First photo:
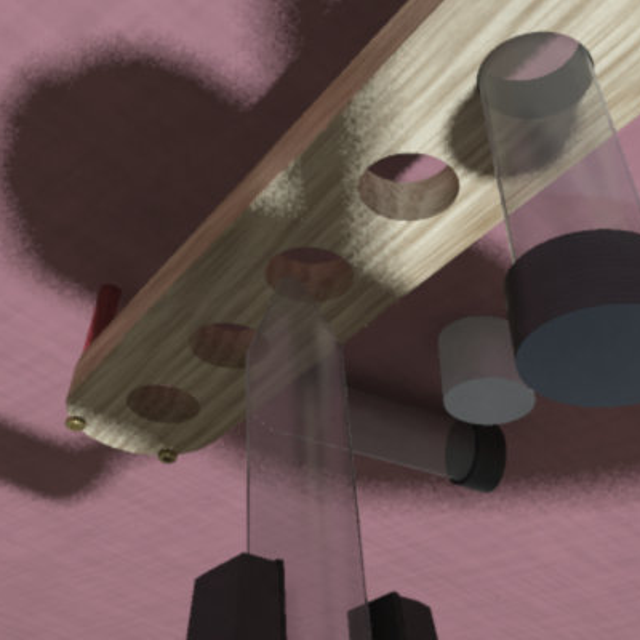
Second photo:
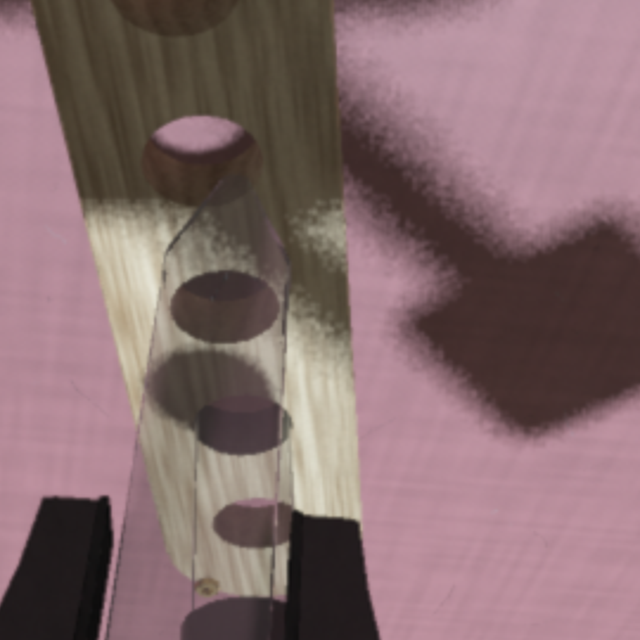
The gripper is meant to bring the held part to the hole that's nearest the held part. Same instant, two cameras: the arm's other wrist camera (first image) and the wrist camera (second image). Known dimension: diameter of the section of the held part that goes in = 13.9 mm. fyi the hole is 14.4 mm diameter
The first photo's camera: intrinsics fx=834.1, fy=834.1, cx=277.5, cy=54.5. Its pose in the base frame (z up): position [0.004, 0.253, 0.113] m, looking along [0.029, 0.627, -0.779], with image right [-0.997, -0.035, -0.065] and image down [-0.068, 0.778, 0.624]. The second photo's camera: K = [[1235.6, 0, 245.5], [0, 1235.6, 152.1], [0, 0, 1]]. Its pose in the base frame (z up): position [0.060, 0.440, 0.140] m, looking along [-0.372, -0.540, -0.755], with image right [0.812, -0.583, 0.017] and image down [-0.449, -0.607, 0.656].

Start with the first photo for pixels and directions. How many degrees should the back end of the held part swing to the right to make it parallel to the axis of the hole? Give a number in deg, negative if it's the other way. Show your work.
Tip at (290, 282)
30 mm back along its center line: (300, 481)
If it were straight, that would be at (277, 480)
The difference has a component of 23.2 px to the right
At about 7.88 px/mm, that's 23.2 / 7.88 = 2.9 mm
Its back end leans asin(2.9 / 30) = 6° that way, so its tip points to the left
Answer: -6
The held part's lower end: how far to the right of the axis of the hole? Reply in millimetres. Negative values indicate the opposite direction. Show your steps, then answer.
Tip at (290, 282), hole at (309, 275)
Gap along the axis ≈ 3.4 mm
Pushed straight in, it lands at (291, 264)
Its miss has a component of 18.5 px to the left
Scale that way ≈ 6.3 px/mm
Offset = 18.5 / 6.3 = 2.9 mm
Answer: -2.9
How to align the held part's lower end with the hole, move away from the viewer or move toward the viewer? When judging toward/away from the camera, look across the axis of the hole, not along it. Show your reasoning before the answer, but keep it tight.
The first photo: tip at (290, 282), hole at (309, 275)
The second photo: tip at (235, 184), hole at (202, 163)
Let g be the gap along the axis, d the offset away from the first photo's camera, and s the offset to the right in the first photo
s ≈ -2.9 mm
In the first photo it looks 1.2 mm out along the axis: 0.8 g + 0.59 d + 0.01 s = 1.2
In the second photo it looks 2.4 mm out along the axis: 0.66 g - 0.58 d + 0.47 s = 2.4
Solving: g = 3.4 mm, d = -2.6 mm
Answer: Away
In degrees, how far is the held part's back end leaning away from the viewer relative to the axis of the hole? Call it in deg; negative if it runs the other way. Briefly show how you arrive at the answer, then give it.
If it were straight, the held part would be seen about 54° from end-on
It's seen about 55° from end-on
Its back end leans 55 - 54 = 1° away from the viewer, so its tip points toward the viewer
Answer: 1
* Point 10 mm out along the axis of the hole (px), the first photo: (307, 330)
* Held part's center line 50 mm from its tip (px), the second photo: (192, 594)
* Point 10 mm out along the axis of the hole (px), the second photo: (201, 222)
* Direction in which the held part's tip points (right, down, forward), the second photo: [0.07, -0.69, 0.72]
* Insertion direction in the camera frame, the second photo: [-0.02, -0.66, 0.75]
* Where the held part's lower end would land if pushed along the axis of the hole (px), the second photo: (235, 164)
